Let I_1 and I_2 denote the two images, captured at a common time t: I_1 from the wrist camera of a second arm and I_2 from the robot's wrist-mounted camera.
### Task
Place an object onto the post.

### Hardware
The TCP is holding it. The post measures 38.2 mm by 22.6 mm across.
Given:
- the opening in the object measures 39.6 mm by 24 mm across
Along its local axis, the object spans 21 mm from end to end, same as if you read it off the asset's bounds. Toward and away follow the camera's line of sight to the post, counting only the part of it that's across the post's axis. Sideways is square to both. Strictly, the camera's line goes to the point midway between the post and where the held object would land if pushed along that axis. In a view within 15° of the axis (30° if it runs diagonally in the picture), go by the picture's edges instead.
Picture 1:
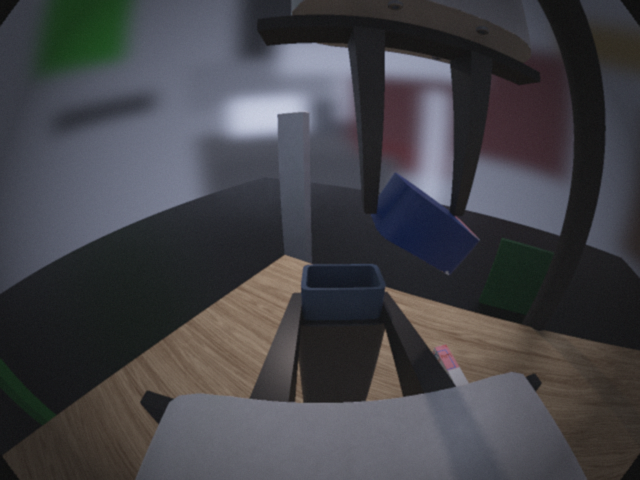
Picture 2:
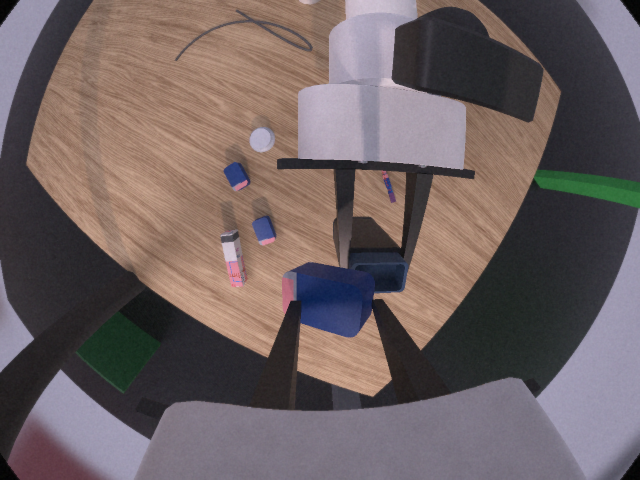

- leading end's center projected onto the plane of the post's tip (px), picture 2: (333, 275)
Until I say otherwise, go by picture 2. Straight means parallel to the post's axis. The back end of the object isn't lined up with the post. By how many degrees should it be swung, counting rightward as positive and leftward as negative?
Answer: +24°
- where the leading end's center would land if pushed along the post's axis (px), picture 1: (404, 277)
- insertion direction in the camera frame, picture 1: [0.00, 0.92, 0.40]
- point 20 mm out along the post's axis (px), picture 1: (344, 236)
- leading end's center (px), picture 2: (335, 290)
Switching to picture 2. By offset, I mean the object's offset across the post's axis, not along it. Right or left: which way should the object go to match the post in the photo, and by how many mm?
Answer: Right, 27 mm
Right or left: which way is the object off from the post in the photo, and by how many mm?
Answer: Left, 27 mm
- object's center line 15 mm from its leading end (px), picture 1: (431, 215)
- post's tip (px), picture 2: (379, 278)
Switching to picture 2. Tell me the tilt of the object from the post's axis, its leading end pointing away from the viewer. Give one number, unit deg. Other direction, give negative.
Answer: 18
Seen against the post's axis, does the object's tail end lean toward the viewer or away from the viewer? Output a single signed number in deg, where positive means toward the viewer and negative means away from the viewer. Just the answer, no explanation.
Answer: 18
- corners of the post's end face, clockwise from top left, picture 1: (303, 264), (376, 263), (387, 288), (300, 289)
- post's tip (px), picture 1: (342, 275)
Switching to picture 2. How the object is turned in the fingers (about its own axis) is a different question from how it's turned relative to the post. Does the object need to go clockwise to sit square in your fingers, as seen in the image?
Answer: No
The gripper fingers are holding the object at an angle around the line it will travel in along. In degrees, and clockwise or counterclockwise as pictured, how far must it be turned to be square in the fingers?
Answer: 2 degrees, counterclockwise
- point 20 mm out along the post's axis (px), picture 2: (387, 294)
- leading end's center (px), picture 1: (411, 241)
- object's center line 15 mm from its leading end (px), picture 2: (323, 300)
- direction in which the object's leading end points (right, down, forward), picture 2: [0.47, -0.16, 0.87]
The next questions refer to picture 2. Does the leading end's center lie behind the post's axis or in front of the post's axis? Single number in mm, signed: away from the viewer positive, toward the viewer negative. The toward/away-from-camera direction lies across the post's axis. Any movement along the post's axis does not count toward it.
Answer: -13
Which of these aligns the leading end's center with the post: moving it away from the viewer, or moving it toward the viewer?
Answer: away
